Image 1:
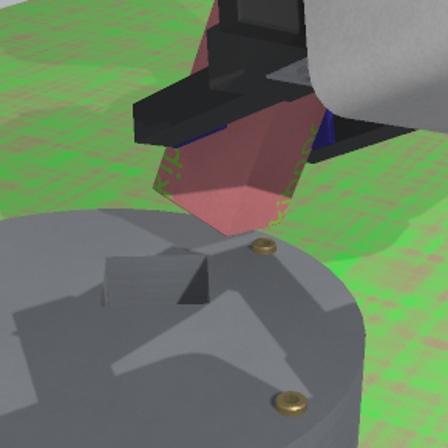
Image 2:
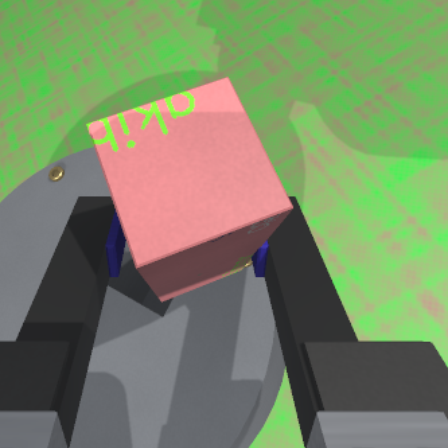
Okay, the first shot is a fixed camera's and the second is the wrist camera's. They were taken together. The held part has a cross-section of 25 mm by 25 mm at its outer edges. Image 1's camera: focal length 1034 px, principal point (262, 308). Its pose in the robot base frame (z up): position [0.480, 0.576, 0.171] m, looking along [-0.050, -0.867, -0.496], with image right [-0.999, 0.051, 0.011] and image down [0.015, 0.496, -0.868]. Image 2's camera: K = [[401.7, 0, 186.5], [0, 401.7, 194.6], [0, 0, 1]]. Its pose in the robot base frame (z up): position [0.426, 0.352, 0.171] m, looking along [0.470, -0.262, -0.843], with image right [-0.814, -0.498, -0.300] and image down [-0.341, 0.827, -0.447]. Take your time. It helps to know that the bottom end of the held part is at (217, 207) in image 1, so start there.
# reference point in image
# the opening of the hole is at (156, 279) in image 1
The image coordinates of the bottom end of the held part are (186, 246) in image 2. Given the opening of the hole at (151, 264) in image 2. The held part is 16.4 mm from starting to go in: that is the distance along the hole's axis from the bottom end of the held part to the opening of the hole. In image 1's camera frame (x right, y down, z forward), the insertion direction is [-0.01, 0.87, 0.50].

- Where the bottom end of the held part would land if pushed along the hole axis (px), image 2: (201, 263)
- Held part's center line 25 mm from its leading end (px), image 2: (186, 225)
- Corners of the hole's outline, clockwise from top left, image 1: (106, 256), (207, 254), (210, 303), (99, 306)

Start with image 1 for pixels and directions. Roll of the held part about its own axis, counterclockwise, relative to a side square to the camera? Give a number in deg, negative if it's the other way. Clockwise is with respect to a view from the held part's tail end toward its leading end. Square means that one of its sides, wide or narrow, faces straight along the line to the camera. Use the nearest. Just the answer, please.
-30
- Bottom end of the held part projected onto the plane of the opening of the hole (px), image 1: (218, 263)

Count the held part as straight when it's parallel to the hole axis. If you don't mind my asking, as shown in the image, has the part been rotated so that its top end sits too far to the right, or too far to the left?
Its top end sits 19° too far to the right.

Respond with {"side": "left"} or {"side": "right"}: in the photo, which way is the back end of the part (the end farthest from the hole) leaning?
{"side": "right"}

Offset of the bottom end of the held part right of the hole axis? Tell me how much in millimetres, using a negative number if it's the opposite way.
16.3

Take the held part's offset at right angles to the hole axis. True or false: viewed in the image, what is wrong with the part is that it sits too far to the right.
True
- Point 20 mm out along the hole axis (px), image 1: (152, 207)
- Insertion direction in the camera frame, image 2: [0.30, 0.45, 0.84]

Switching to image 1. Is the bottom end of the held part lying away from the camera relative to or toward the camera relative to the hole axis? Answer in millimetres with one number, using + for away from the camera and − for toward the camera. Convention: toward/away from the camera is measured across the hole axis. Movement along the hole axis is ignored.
7.8

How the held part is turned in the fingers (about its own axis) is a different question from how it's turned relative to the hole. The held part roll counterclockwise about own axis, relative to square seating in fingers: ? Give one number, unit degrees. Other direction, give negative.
21
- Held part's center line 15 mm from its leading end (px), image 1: (237, 154)
